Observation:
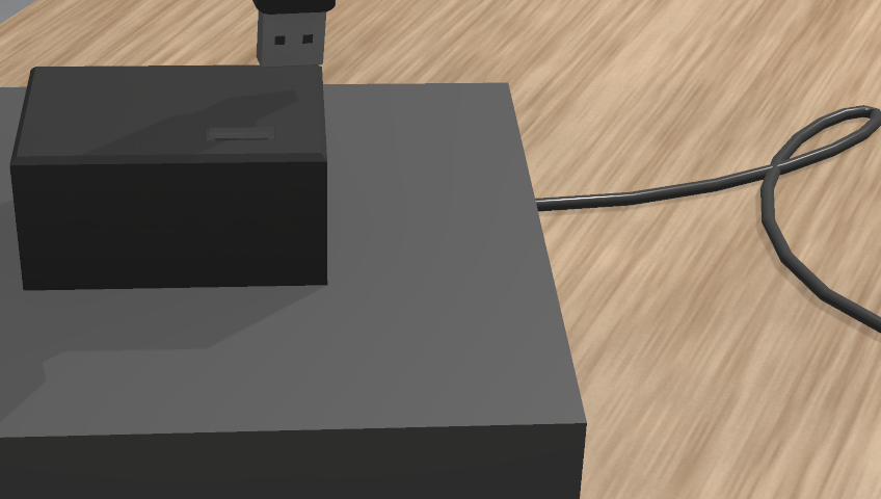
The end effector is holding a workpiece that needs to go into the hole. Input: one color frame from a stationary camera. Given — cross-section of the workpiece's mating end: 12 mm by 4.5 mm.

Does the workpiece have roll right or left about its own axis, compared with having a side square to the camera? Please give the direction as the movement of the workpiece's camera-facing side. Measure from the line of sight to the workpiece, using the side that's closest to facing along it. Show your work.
Across its tip, its midline runs from (258, 63) to (320, 59)
Square to the camera, that would run from (257, 59) to (321, 63)
So it's rolled about 14° right
Answer: Right

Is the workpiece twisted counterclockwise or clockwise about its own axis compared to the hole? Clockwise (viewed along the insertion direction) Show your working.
Across its tip, its midline runs from (258, 63) to (320, 59)
Matched to the hole, that would run from (257, 59) to (321, 62)
So it's rolled about 12° counterclockwise
Answer: Counterclockwise

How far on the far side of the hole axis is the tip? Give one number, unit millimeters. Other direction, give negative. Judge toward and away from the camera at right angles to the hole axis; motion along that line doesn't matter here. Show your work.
Tip at (289, 61), hole at (241, 133)
Gap along the axis ≈ 5.8 mm
Pushed straight in, it lands at (289, 88)
Its miss has a component of 44.4 px to the far side
Scale that way ≈ 2.62 px/mm
Offset = 44.4 / 2.62 = 16.9 mm
Answer: 16.9

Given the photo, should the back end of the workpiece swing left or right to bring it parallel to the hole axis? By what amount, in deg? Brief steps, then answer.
Tip at (289, 61)
10 mm back along its center line: (292, 13)
If it were straight, that would be at (288, 13)
The difference has a component of 3.3 px right
At about 5.41 px/mm, that's 3.3 / 5.41 = 0.6 mm
Its back end leans asin(0.6 / 10) = 3° that way, so its tip points left
Answer: Left, 3°

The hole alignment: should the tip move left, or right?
Left

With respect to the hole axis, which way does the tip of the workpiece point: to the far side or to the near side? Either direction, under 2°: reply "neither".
neither
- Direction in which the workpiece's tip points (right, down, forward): [-0.09, 0.84, 0.54]
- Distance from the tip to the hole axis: 19.3 mm
